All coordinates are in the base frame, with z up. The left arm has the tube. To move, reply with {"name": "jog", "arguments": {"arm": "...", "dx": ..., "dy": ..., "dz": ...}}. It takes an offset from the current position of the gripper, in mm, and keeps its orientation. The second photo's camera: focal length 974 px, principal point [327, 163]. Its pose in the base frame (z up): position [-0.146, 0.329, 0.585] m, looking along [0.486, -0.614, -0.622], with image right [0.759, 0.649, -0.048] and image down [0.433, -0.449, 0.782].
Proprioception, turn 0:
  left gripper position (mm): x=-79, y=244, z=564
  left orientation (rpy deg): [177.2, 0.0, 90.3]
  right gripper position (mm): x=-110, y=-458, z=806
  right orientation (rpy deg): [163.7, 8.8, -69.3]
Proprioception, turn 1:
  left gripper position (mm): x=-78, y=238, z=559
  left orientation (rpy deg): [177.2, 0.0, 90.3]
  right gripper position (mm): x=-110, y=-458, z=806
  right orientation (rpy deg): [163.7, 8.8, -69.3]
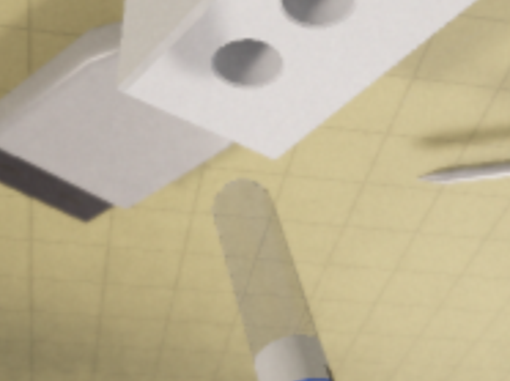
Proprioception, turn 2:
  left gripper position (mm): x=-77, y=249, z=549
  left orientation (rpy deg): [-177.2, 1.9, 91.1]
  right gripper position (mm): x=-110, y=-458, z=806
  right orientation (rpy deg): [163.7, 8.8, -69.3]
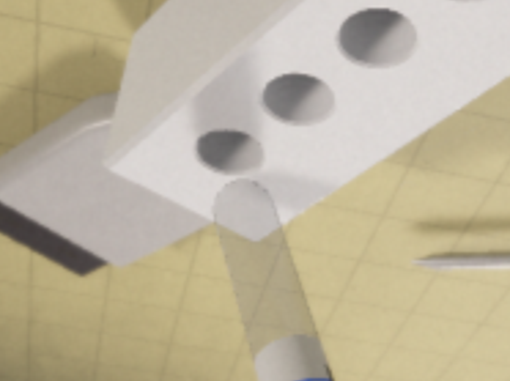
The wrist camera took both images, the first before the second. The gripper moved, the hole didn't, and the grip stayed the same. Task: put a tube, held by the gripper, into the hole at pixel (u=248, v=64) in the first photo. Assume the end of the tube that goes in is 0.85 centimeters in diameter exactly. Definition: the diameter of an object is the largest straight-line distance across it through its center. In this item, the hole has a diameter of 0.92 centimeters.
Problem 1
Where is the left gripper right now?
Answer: x=-77, y=249, z=549
